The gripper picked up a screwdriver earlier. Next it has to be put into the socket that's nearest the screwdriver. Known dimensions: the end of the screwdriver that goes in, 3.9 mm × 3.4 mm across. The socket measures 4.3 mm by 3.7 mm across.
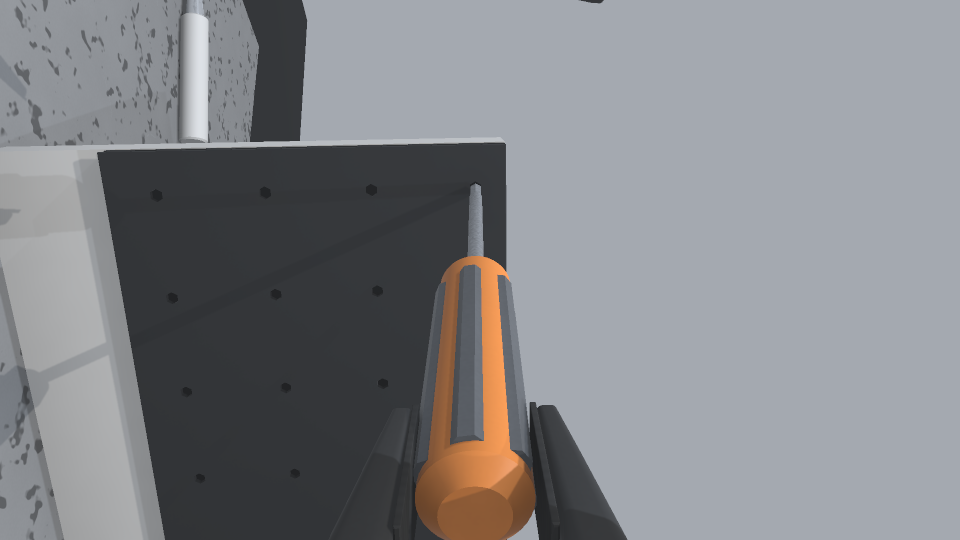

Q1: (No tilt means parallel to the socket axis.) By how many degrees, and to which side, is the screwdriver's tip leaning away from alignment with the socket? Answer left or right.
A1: 4 degrees, right

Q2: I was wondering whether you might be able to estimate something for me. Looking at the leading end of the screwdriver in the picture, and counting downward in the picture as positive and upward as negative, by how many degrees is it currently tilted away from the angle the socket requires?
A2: -6°

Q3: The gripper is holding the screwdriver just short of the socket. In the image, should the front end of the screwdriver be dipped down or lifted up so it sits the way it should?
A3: down

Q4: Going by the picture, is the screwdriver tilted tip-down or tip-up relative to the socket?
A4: tip-up
